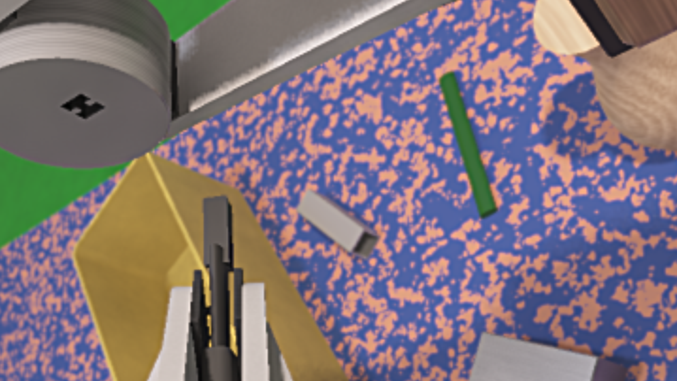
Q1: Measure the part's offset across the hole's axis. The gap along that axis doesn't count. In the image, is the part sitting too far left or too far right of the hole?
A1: Right
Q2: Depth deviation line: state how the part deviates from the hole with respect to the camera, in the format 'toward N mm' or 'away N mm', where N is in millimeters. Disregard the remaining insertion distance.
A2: away 25.8 mm
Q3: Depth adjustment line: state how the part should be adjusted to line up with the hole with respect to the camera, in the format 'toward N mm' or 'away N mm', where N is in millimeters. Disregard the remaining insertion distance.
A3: toward 25.8 mm
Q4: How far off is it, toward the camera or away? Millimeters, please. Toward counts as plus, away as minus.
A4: -25.8 mm
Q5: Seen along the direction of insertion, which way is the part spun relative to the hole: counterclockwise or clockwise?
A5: It's spun clockwise.
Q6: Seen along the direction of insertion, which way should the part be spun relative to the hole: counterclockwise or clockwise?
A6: It should be spun counterclockwise.
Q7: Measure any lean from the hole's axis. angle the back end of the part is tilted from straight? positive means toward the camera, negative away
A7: +2°
